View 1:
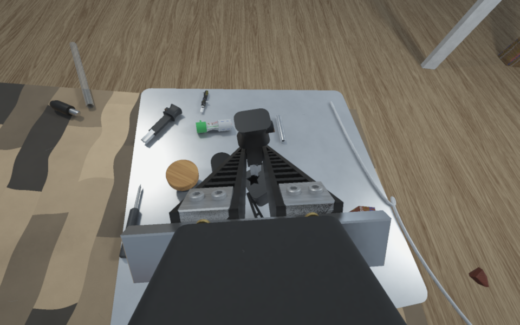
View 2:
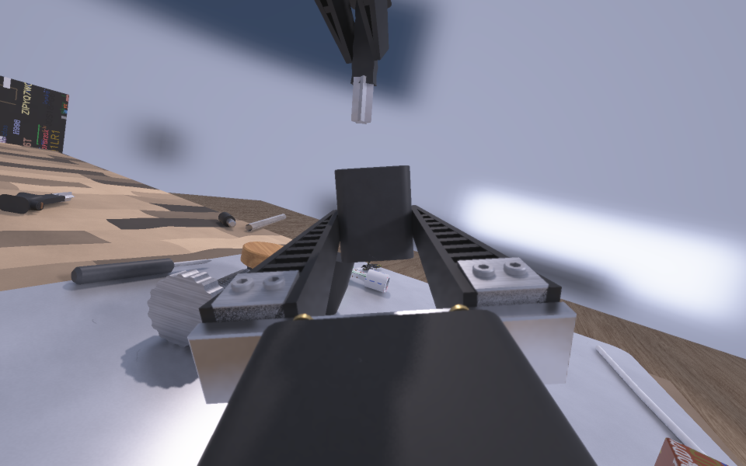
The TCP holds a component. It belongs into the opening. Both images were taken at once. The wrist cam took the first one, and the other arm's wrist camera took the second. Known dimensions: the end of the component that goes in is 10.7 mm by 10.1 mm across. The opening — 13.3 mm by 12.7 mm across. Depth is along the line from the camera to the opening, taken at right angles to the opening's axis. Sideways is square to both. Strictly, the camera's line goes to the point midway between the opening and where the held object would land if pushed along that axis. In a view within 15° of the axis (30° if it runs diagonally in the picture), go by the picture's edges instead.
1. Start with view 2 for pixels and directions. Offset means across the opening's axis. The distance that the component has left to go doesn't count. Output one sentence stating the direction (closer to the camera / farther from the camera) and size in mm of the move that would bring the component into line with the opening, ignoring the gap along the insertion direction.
Move it 3 mm farther from the camera.
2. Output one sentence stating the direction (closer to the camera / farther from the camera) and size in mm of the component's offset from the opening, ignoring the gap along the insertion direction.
The component is 3 mm closer to the camera.
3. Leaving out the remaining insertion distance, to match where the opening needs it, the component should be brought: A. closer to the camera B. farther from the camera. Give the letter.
B
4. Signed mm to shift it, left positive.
4 mm
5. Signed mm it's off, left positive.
-4 mm
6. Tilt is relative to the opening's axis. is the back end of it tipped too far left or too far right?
right
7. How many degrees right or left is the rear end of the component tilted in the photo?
8° right.
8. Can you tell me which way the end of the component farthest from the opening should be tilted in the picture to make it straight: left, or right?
Left
